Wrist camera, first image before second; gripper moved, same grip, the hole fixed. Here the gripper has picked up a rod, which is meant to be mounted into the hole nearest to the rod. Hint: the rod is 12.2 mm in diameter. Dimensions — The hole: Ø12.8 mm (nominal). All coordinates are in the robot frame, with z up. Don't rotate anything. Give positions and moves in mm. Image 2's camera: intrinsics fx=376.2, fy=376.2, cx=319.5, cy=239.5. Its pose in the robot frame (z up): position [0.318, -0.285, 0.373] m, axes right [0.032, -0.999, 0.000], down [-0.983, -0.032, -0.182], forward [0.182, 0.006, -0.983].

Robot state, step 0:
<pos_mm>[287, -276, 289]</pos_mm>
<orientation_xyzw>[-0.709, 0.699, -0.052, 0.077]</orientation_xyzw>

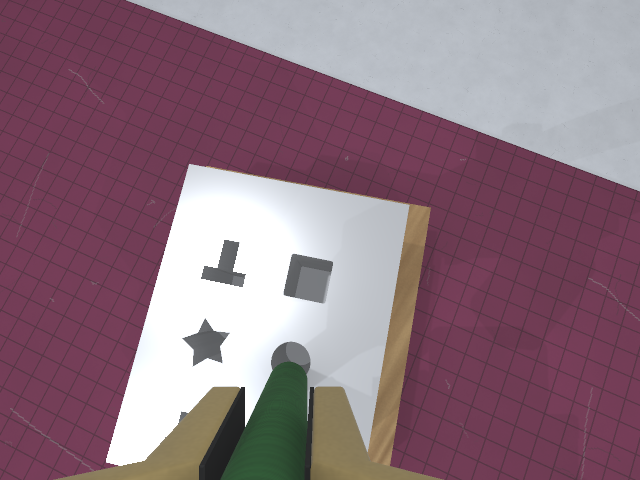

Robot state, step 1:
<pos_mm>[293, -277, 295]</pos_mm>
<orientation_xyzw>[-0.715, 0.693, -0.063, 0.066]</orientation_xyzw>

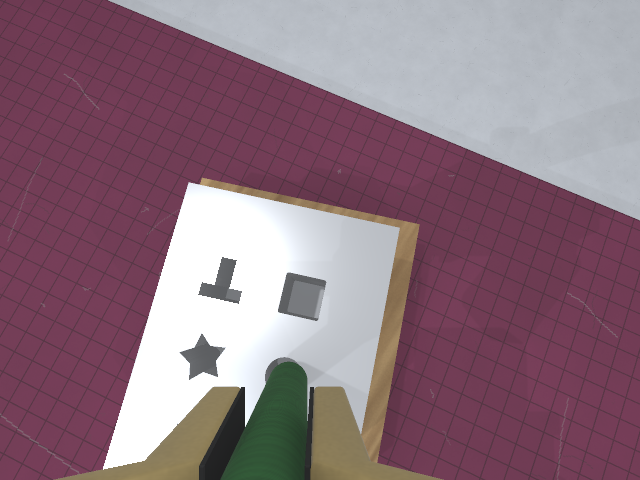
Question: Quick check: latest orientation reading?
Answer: [-0.715, 0.693, -0.063, 0.066]

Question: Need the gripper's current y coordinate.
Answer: -277

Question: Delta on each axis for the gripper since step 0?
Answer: [6, -1, 6]

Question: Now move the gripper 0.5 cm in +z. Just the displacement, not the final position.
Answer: [0, 0, 5]
